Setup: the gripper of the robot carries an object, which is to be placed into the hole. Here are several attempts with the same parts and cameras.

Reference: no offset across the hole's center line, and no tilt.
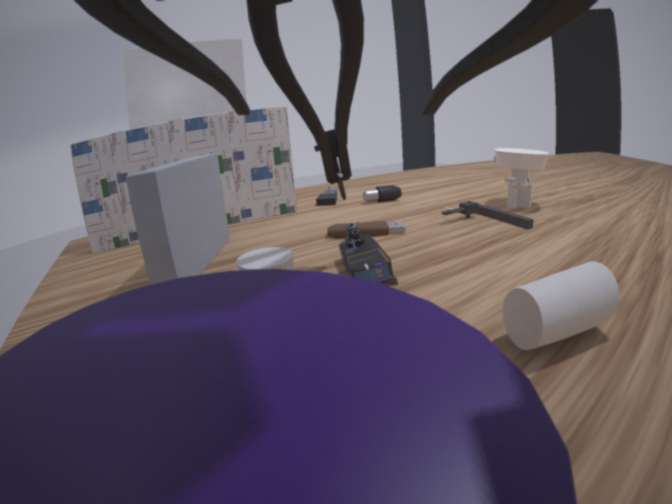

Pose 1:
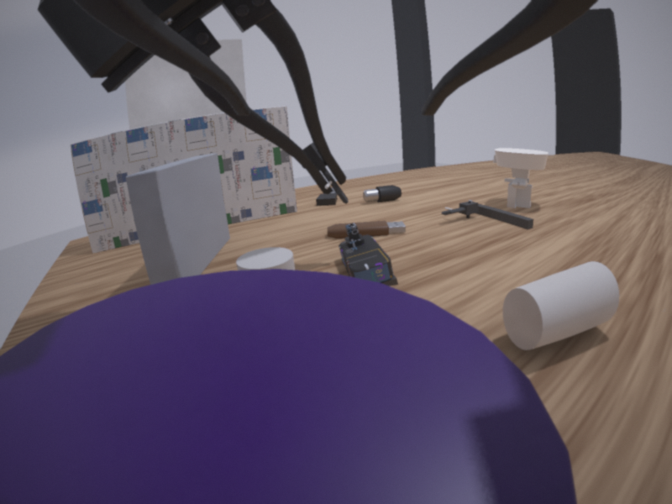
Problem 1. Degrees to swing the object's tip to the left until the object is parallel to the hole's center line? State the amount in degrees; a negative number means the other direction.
21

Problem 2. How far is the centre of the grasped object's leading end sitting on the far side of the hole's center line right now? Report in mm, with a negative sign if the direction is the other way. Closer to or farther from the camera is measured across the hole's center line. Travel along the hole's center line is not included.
3

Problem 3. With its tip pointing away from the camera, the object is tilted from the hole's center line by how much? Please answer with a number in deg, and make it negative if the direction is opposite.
-4
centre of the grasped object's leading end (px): [347, 202]
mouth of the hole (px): [350, 225]

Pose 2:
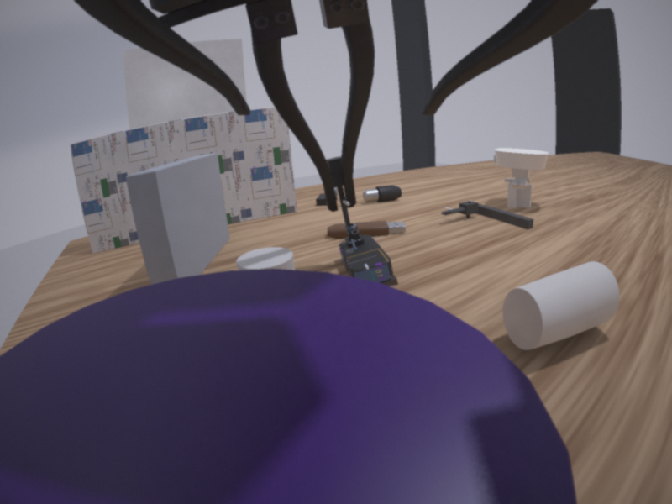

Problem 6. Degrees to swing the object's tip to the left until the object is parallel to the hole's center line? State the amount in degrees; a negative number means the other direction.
-2

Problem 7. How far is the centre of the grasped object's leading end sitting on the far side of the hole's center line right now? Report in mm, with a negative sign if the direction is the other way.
0

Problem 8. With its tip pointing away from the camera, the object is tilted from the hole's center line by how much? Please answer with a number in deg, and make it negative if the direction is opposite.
0
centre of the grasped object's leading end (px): [348, 225]
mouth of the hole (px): [350, 225]

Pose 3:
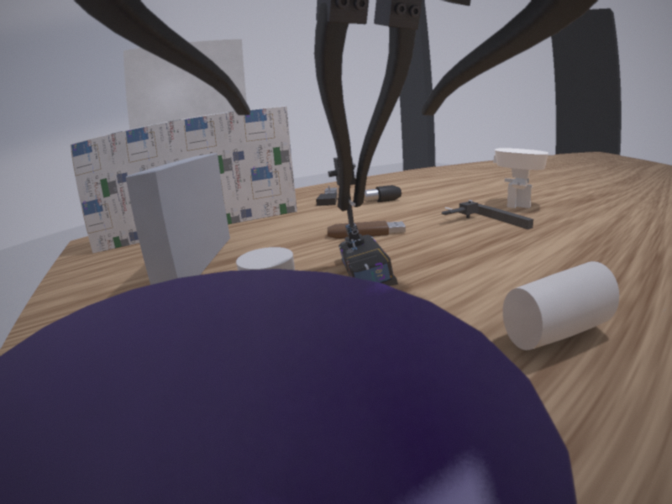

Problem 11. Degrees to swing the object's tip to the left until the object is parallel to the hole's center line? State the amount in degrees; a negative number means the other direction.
-6

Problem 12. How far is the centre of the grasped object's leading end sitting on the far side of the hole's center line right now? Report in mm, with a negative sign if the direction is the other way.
-3
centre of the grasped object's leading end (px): [351, 226]
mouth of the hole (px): [350, 225]

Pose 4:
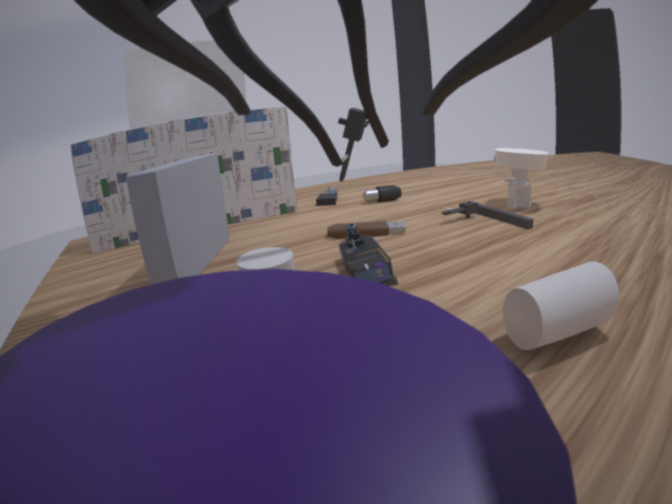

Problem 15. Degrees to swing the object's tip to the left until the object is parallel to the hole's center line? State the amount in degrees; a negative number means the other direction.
-26

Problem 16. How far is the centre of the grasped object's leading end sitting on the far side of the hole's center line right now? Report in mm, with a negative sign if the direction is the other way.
-5

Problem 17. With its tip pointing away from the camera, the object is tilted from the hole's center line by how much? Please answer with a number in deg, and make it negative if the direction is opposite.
13
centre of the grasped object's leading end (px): [341, 180]
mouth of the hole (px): [350, 225]

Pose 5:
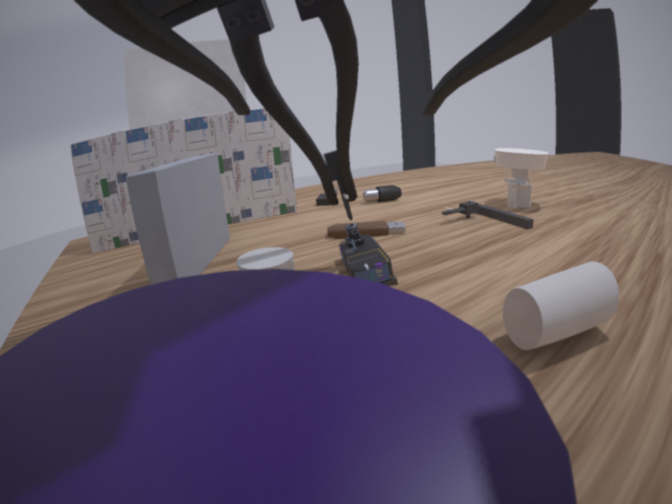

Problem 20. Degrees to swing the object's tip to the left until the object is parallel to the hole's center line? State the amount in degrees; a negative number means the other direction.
2

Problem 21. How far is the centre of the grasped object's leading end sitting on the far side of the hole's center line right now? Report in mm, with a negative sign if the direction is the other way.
-4

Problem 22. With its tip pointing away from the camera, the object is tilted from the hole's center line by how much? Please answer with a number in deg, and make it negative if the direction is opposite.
-1
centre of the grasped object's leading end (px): [351, 220]
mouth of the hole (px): [350, 225]

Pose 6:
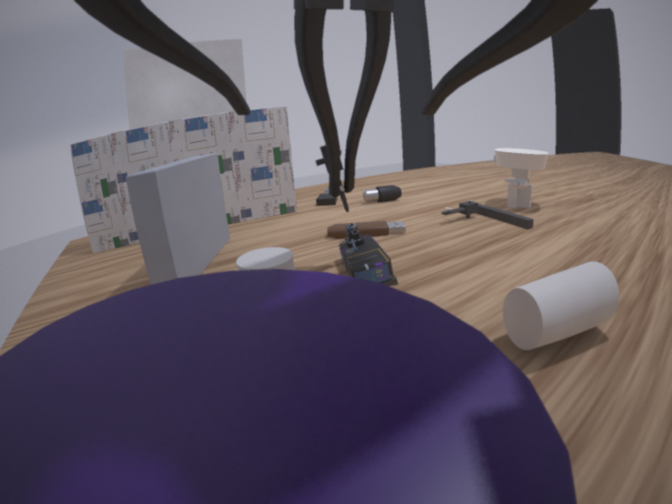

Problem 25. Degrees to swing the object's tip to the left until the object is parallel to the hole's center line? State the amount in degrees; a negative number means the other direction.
2

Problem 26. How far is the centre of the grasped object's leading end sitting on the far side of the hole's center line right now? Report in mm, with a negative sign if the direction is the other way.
0
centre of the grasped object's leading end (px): [347, 211]
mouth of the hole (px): [350, 225]

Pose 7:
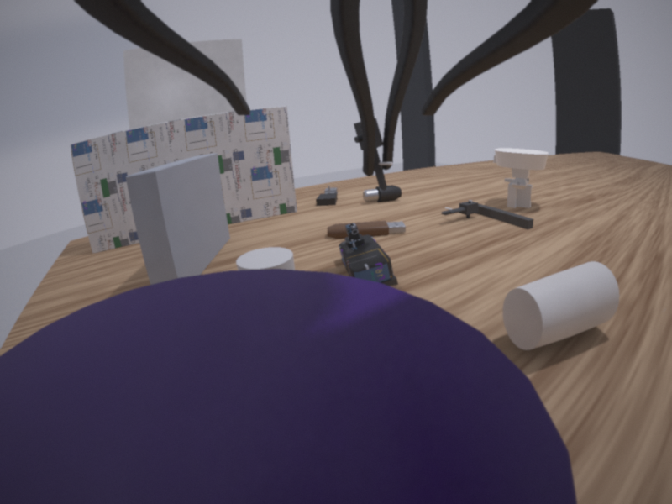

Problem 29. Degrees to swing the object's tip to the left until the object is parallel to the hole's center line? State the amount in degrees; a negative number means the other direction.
3

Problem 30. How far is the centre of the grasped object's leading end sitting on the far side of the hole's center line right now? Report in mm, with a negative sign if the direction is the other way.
-2

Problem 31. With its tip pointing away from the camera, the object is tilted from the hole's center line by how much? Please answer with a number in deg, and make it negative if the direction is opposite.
3
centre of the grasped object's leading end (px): [383, 189]
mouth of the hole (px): [350, 225]
